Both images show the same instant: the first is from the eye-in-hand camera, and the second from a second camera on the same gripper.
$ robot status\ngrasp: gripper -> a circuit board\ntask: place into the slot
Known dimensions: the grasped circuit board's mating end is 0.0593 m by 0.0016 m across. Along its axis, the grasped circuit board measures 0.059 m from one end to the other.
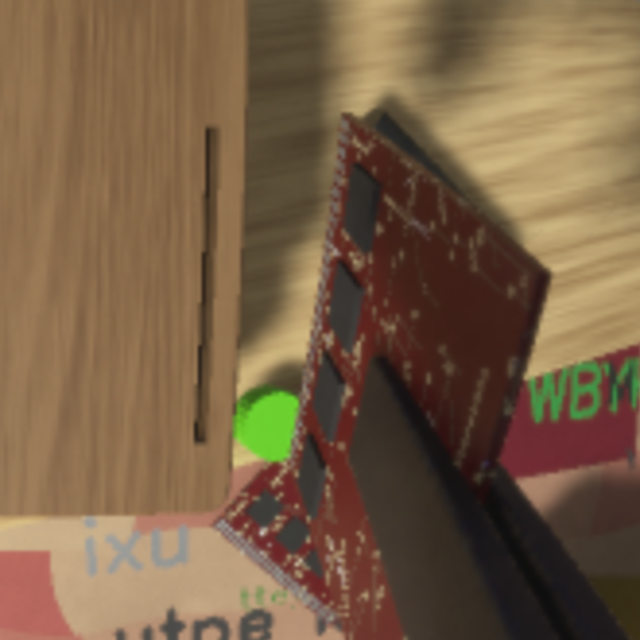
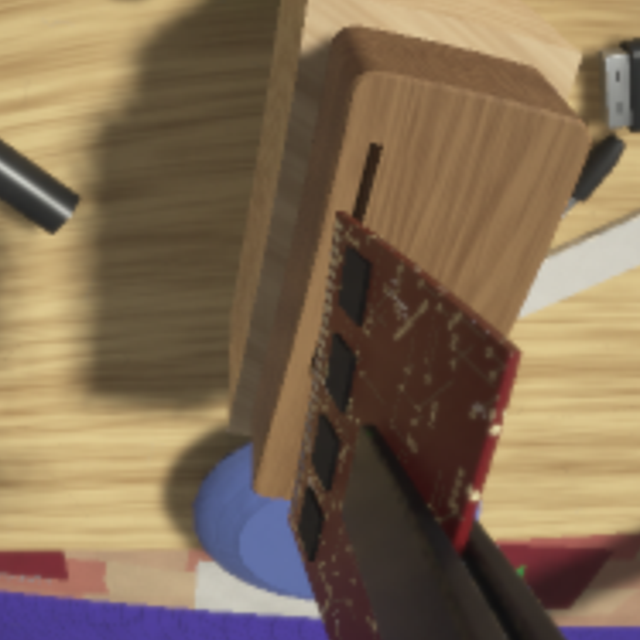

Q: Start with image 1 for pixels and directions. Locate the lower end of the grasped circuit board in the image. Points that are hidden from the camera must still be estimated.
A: x=320, y=303
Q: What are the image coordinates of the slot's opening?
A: x=208, y=286
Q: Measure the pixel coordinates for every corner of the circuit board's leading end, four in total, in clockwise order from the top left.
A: x=340, y=118, x=351, y=119, x=296, y=458, x=287, y=458
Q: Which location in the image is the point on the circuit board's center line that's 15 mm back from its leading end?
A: x=346, y=348
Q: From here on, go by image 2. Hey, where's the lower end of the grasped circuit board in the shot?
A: x=316, y=378
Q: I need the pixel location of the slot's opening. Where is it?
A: x=342, y=272
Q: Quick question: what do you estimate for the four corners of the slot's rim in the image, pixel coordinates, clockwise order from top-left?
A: x=369, y=142, x=383, y=145, x=317, y=377, x=307, y=375
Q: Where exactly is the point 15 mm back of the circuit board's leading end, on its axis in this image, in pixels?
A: x=340, y=417
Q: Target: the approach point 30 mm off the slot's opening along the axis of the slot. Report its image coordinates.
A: x=357, y=370
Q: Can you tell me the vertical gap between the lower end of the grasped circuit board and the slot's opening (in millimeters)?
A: 33
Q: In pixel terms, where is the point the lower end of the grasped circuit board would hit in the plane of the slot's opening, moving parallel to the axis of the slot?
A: x=306, y=267
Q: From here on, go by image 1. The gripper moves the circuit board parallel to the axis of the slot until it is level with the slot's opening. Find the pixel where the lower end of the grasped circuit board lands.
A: x=247, y=287
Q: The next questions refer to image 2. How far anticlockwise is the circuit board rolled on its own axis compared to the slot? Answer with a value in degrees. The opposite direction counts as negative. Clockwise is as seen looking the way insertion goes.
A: +1
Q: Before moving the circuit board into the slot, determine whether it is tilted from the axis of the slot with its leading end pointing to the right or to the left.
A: left
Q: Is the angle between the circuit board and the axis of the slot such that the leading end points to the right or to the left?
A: left
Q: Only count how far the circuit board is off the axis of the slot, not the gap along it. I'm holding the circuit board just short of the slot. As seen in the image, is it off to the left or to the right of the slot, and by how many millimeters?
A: To the left, 7 mm
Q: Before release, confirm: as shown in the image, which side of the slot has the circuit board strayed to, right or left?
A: Left
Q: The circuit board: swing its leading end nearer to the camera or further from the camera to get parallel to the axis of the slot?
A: nearer
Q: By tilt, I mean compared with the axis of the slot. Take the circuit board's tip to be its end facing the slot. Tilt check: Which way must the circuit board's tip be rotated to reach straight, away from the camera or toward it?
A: The tip must be rotated 17° toward the camera.
